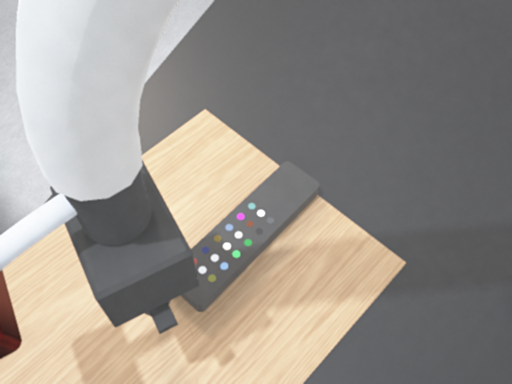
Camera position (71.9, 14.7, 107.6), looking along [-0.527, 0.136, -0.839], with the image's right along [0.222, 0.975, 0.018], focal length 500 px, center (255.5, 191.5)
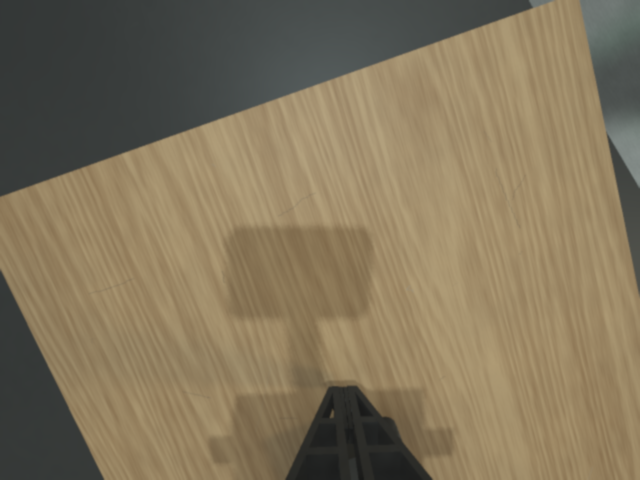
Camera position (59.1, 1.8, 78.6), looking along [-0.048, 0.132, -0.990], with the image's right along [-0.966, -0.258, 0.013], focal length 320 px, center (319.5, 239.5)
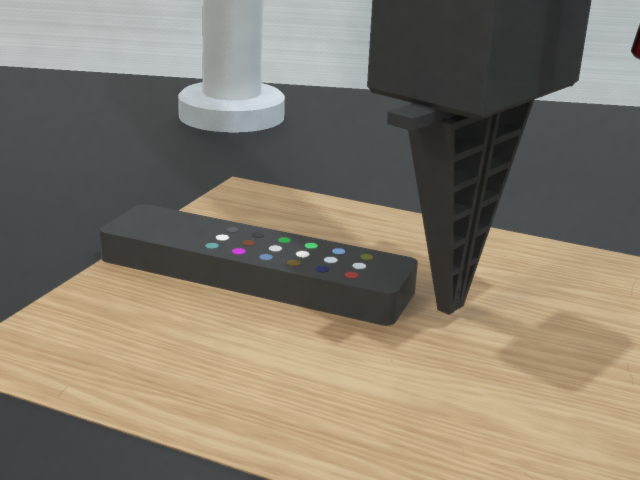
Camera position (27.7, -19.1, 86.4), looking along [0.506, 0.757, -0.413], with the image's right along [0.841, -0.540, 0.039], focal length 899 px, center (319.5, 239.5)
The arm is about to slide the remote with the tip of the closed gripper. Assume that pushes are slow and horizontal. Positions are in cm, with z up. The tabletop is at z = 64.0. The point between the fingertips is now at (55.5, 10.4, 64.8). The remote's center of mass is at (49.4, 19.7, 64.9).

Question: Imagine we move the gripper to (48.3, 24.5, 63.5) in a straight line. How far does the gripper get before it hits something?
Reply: About 1.8 cm
